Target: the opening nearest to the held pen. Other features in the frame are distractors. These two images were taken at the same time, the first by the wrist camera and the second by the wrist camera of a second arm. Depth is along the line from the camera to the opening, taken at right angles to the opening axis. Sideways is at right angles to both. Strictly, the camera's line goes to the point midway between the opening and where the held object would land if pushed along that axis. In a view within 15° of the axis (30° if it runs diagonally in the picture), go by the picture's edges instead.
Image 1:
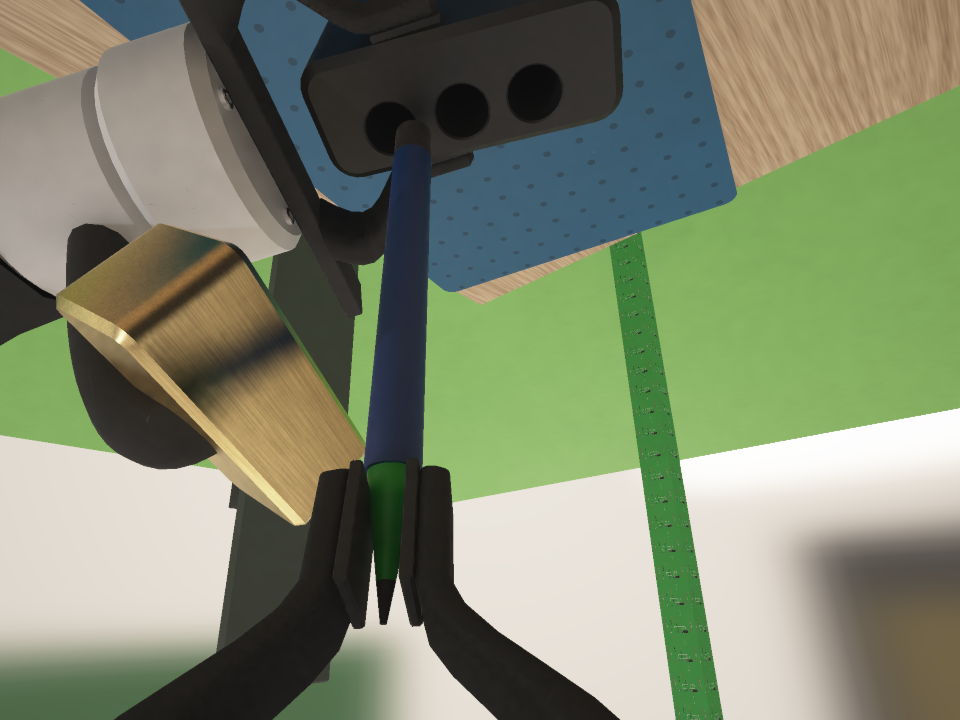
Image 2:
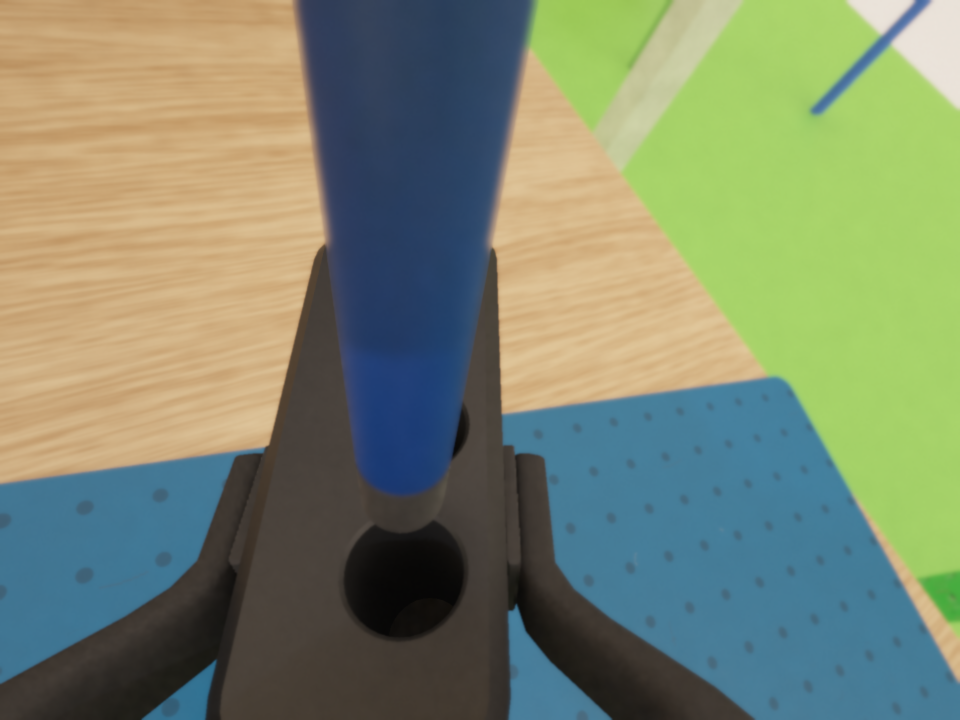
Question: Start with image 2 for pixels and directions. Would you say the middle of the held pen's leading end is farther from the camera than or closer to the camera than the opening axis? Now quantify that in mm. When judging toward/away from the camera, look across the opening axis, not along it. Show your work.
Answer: Image 2: leading end at [402, 494], opening at [403, 570]
Image 1: leading end at [414, 134], opening at [391, 129]
Let g be the gap along the axis, d the offset away from image 2's camera, and s the offset to the right in image 2
s ≈ 2.4 mm
In image 2 it looks 8.0 mm out along the axis: 0.3 g + 0.95 d - 0.05 s = 8.0
In image 1 it looks -0.1 mm out along the axis: 0.41 g - 0.68 d + 0.61 s = -0.1
Solving: g = 6.8 mm, d = 6.4 mm
Final answer: Farther, 6.4 mm
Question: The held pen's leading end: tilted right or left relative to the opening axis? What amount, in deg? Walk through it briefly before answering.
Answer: Leading end at [402, 494]
50 mm back along its center line: [413, 90]
If it were straight, that would be at [291, 67]
The difference has a component of 106.4 px right
At about 21.4 px/mm, that's 106.4 / 21.4 = 5.0 mm
Its rear end leans asin(5.0 / 50) = 6° that way, so its leading end points left
Final answer: Left, 6°
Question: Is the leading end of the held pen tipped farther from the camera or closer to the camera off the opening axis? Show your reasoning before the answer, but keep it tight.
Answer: Leading end at [402, 494]
50 mm back along its center line: [413, 90]
If it were straight, that would be at [291, 67]
The difference has a component of 38.1 px closer to the camera
At about 11.35 px/mm, that's 38.1 / 11.35 = 3.4 mm
Its rear end leans asin(3.4 / 50) = 4° that way, so its leading end points farther from the camera
Final answer: Farther
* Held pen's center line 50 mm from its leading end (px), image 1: [406, 263]
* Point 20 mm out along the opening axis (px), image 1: [386, 164]
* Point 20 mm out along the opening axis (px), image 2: [381, 506]
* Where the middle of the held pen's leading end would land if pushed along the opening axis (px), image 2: [408, 516]
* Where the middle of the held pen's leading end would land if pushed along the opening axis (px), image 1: [415, 124]
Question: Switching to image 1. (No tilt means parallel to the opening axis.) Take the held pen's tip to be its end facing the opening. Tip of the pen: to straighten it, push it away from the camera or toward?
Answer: Away
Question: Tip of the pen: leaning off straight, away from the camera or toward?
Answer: Toward
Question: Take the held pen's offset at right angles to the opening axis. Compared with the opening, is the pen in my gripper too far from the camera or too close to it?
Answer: It's too close to the camera.
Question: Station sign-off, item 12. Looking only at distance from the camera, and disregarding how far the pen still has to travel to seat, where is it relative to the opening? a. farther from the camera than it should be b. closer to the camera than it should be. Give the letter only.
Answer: b
